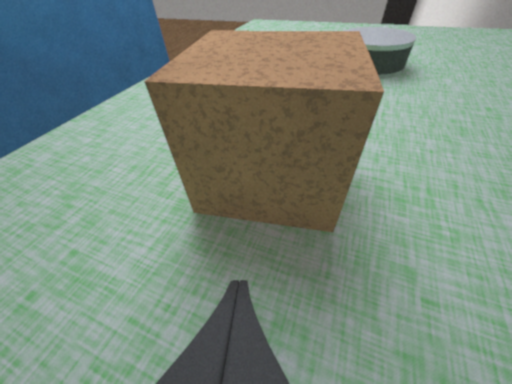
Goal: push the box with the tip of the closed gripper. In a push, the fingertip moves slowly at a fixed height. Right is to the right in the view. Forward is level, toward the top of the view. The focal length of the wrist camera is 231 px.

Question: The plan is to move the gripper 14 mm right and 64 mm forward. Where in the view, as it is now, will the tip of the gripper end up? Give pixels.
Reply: (266, 178)

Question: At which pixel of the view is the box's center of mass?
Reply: (270, 128)

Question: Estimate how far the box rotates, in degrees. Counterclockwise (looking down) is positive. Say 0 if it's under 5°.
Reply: 0
